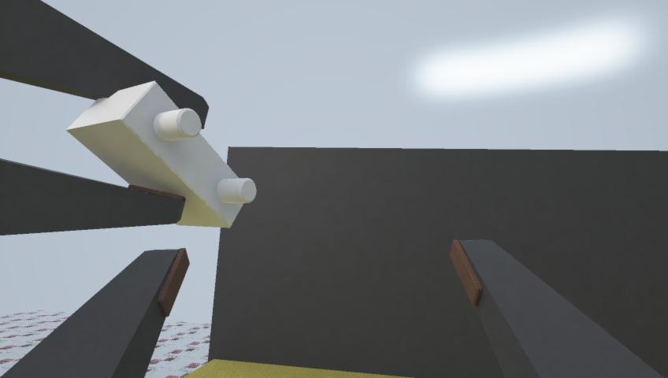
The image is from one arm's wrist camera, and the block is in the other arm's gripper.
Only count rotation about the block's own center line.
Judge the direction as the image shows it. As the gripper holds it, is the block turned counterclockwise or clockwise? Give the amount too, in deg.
clockwise, 29 degrees

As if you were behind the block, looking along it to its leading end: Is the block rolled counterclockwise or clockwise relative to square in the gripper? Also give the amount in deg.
counterclockwise, 29 degrees
